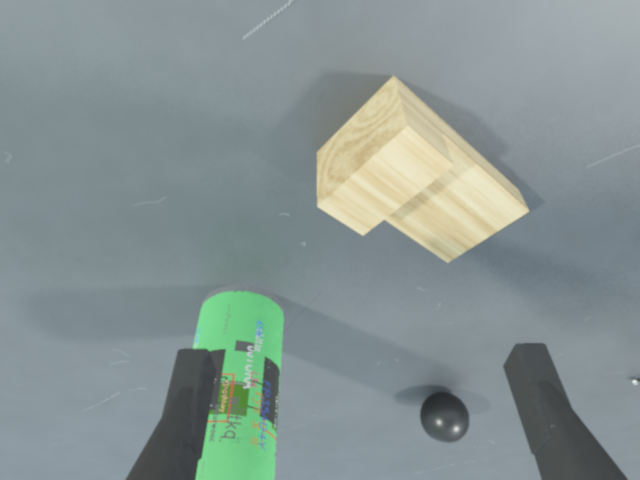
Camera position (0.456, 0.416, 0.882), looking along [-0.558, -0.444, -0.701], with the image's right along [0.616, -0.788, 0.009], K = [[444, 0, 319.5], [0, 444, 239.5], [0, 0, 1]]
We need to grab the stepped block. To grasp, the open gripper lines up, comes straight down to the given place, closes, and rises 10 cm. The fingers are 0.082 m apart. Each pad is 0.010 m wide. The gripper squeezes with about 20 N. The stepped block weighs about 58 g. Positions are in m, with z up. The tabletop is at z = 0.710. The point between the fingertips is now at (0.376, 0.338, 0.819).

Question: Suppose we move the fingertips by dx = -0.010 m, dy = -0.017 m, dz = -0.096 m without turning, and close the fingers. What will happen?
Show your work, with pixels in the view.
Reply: Open fingertips: (269, 192) and (447, 189)
Their height above the table: 0.013 m
Way in: a finger hits the stepped block at (454, 183).
Answer: A finger hits the stepped block on the way in.
